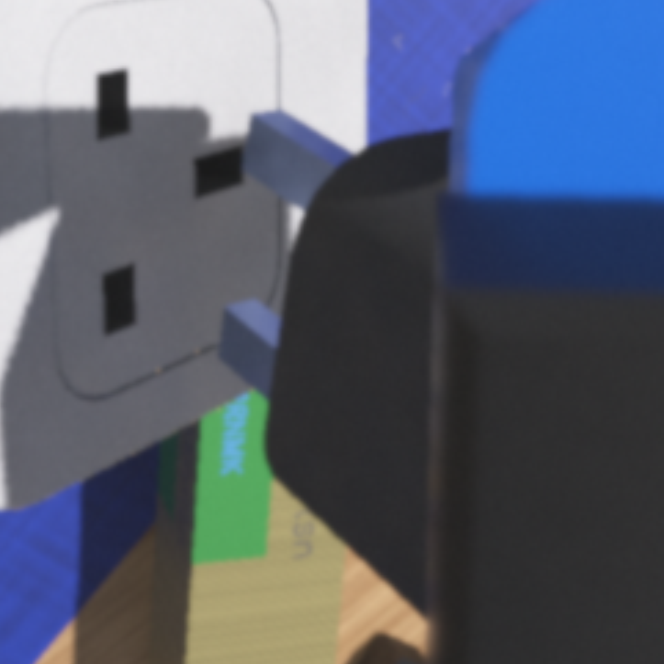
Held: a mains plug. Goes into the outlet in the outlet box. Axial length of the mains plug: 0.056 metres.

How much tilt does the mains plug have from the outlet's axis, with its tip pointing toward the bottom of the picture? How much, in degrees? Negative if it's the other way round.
-16
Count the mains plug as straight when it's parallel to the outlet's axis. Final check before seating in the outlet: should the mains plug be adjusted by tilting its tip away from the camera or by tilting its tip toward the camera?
It should be adjusted by tilting its tip 11° toward the camera.
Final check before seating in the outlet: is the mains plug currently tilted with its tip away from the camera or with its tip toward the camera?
It is tilted with its tip 11° away from the camera.
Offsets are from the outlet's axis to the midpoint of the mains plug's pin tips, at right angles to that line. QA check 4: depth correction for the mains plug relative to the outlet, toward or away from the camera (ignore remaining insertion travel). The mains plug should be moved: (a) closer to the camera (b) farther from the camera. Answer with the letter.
a
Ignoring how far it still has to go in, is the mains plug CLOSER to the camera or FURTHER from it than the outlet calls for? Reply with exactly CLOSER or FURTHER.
FURTHER
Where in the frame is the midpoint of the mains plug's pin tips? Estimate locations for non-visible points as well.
(317, 220)
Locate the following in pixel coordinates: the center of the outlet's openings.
(176, 184)
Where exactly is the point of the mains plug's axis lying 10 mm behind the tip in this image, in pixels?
(375, 260)
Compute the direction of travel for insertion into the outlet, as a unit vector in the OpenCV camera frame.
[-0.82, -0.14, 0.56]
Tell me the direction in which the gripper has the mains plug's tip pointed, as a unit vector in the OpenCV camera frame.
[-0.62, -0.37, 0.69]
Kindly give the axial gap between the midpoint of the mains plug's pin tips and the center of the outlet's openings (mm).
17 mm
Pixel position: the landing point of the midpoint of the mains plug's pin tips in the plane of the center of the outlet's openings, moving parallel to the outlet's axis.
(199, 195)
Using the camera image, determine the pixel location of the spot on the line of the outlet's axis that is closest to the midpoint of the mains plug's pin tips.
(295, 210)
